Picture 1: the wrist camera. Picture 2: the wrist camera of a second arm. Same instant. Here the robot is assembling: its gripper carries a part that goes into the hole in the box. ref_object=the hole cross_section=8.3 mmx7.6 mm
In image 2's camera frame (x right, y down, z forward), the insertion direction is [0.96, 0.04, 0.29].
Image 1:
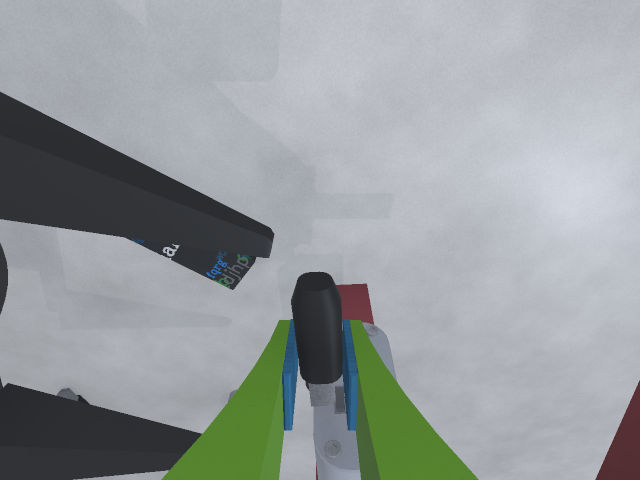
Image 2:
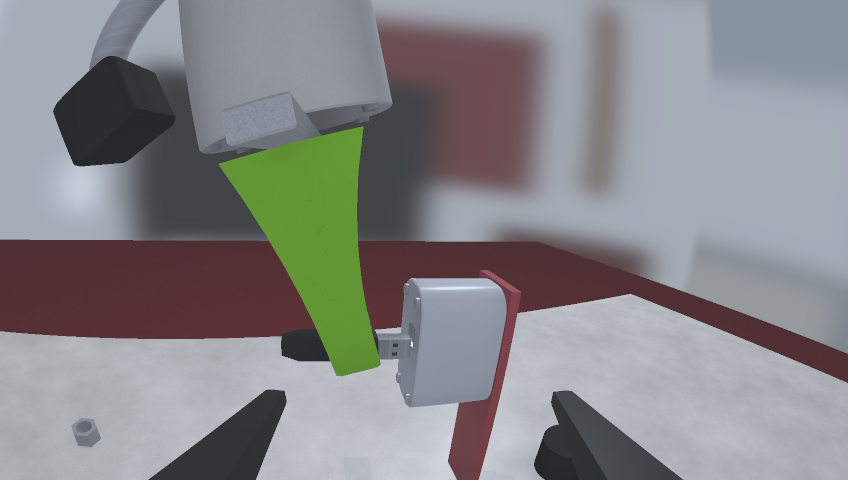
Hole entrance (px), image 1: (347, 398)
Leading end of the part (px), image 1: (323, 394)
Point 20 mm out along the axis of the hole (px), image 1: (347, 357)
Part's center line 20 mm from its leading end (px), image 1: (320, 351)
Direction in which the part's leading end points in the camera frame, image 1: [0.05, 0.83, 0.56]
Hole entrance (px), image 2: (411, 335)
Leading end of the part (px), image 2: (408, 344)
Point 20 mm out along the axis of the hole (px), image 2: (359, 336)
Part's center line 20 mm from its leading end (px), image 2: (353, 345)
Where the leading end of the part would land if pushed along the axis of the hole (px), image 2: (416, 343)
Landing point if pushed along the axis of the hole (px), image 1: (323, 400)
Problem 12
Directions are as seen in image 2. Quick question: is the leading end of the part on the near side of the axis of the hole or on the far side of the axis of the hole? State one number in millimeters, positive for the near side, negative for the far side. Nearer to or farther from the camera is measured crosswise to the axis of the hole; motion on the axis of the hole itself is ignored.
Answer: 7
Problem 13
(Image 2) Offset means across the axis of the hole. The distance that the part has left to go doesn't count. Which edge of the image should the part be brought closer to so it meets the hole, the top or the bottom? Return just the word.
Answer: top
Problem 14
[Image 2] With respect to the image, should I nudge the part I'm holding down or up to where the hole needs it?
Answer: up
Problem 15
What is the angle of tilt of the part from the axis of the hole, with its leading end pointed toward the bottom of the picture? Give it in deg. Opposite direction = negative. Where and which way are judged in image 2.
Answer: 0
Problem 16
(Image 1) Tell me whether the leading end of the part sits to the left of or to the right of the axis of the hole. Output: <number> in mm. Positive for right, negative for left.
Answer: -8
